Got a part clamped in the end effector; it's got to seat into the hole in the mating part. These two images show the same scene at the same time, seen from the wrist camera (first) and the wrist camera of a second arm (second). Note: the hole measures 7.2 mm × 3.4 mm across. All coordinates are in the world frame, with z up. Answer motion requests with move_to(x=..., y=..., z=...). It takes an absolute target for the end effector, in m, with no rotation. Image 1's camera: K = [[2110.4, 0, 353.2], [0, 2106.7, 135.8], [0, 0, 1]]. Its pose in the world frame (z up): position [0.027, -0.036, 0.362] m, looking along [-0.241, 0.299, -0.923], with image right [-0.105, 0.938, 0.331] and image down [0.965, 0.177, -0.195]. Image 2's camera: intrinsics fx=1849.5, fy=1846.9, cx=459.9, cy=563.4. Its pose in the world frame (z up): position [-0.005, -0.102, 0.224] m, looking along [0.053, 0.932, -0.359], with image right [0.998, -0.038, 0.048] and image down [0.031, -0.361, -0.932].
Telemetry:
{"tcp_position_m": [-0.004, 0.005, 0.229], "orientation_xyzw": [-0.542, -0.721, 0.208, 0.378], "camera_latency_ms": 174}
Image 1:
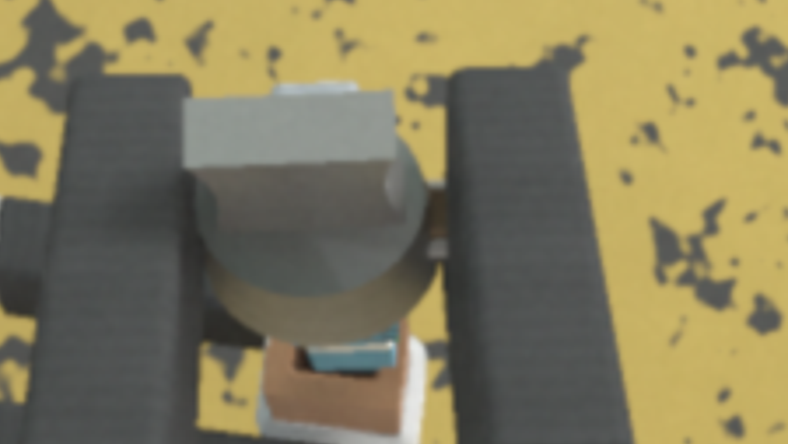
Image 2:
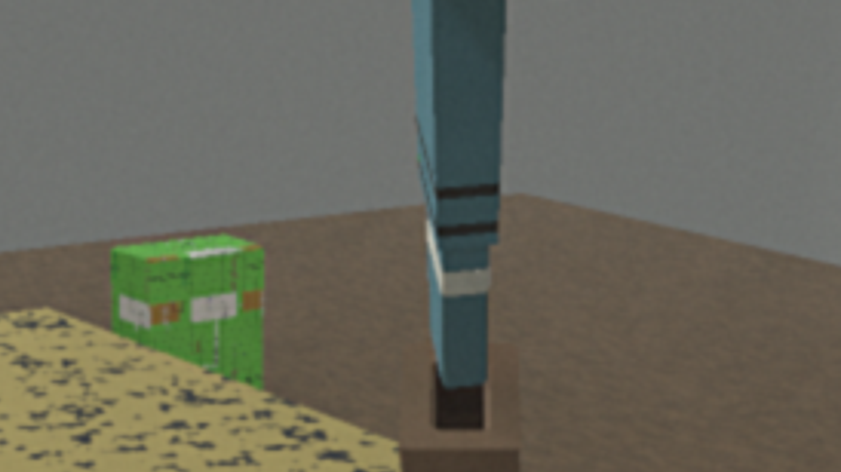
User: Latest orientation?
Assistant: [-0.542, -0.721, 0.208, 0.378]

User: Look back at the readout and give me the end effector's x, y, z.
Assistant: [-0.004, 0.005, 0.229]

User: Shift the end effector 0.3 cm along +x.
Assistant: move_to(x=-0.001, y=0.005, z=0.229)
